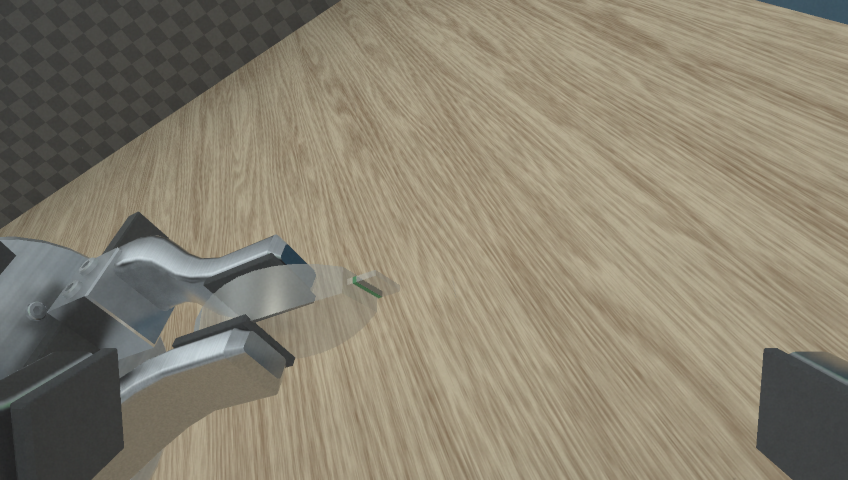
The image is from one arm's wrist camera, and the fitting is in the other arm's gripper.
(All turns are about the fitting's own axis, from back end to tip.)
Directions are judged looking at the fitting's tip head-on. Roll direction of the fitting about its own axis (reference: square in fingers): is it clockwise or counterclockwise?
counterclockwise
